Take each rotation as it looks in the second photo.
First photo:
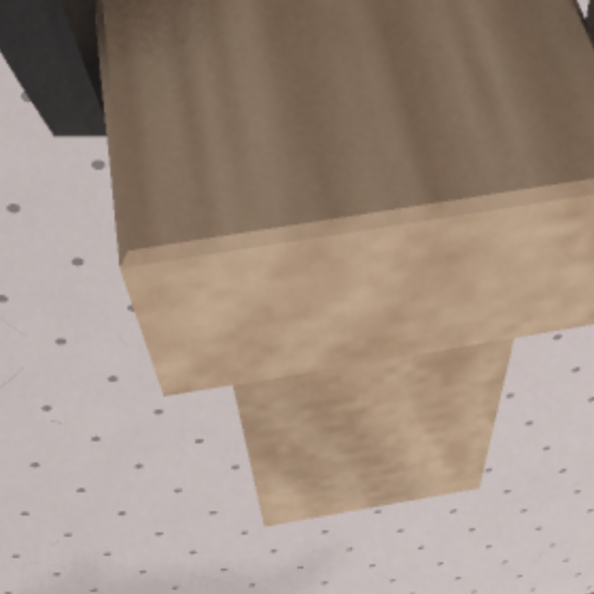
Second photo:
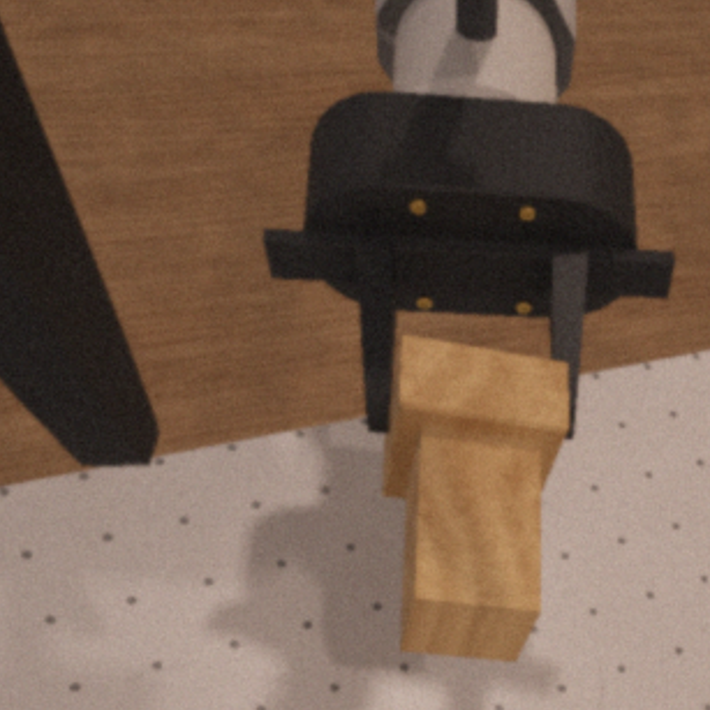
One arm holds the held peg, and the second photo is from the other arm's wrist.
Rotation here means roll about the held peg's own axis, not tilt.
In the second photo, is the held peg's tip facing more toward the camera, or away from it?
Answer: toward
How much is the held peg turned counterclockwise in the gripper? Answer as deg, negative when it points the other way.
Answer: -10.6
